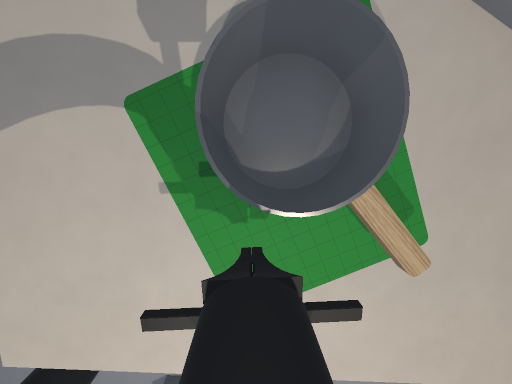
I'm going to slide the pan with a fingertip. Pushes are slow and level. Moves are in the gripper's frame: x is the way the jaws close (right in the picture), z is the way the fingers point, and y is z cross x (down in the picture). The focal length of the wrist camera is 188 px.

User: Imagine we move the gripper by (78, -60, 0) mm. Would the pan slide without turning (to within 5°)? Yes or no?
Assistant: No

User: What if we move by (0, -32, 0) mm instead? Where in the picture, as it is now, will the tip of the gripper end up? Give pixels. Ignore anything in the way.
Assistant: (250, 222)

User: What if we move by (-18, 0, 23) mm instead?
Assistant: (233, 244)

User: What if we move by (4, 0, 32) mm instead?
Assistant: (255, 239)

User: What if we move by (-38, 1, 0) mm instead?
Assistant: (208, 258)
